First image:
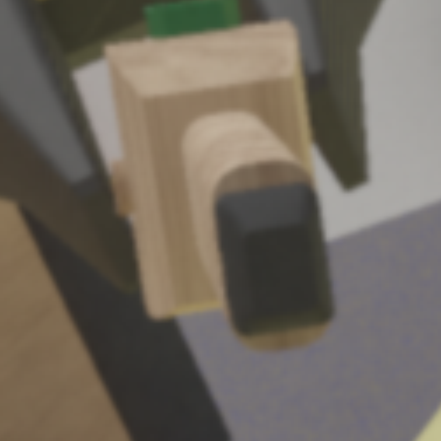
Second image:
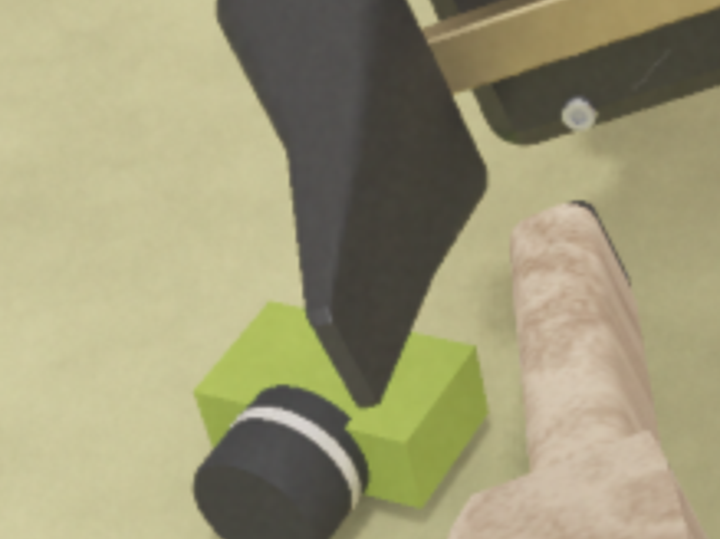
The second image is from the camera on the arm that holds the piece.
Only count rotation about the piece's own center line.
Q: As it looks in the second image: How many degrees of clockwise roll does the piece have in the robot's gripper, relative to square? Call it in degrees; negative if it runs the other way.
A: -16
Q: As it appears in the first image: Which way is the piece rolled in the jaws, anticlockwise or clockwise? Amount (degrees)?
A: Clockwise, 16°
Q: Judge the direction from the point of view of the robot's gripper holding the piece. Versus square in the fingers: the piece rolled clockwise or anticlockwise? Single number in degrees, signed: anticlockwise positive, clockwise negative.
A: 16
